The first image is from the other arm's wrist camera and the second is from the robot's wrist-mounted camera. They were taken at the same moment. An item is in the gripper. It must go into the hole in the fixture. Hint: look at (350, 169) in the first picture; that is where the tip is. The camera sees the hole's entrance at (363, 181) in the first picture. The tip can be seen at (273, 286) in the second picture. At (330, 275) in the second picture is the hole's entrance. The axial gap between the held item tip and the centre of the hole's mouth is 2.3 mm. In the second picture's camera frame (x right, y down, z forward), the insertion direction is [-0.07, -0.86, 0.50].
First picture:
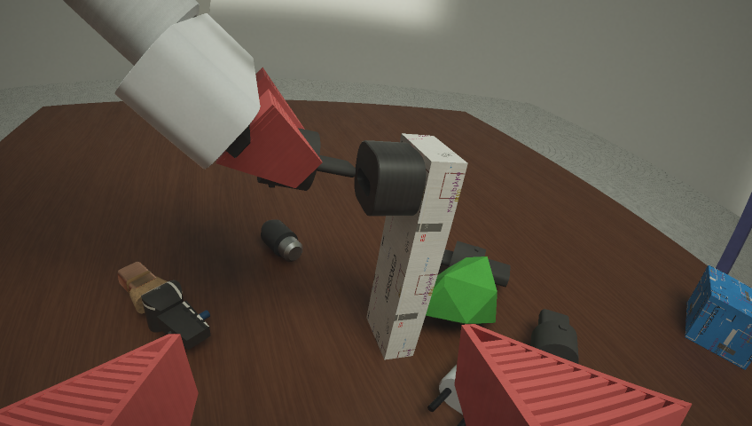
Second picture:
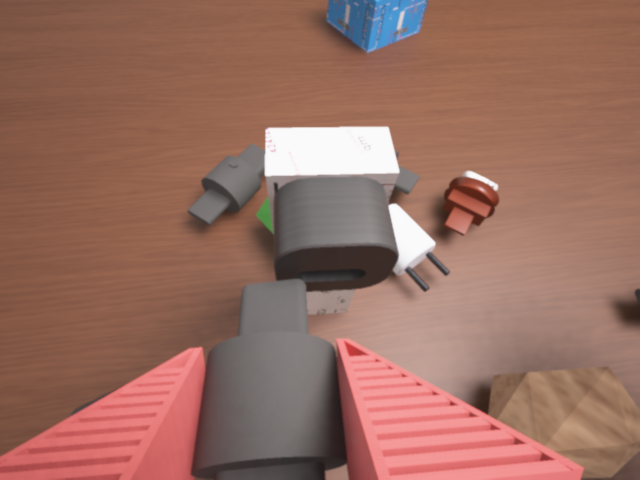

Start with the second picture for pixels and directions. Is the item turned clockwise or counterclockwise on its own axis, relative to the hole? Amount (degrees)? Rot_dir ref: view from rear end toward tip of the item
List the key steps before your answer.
Across its tip, its midline runs from (244, 289) to (303, 282)
Matched to the hole, that would run from (243, 287) to (303, 284)
So it's rolled about 8° counterclockwise
Final answer: 8° counterclockwise

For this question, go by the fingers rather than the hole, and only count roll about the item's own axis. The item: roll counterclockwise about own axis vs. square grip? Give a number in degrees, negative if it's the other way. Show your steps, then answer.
Across its tip, its midline runs from (244, 289) to (303, 282)
Square in the fingers, that would run from (243, 287) to (303, 284)
So it's rolled about 8° counterclockwise
Final answer: 8

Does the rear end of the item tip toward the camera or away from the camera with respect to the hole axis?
toward
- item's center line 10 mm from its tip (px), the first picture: (332, 165)
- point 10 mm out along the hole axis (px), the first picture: (344, 181)
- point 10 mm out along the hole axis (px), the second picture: (333, 306)
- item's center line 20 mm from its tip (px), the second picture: (272, 349)
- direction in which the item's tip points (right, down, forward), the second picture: [-0.07, -0.76, 0.64]
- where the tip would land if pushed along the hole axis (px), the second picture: (273, 279)
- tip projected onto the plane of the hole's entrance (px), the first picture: (354, 169)
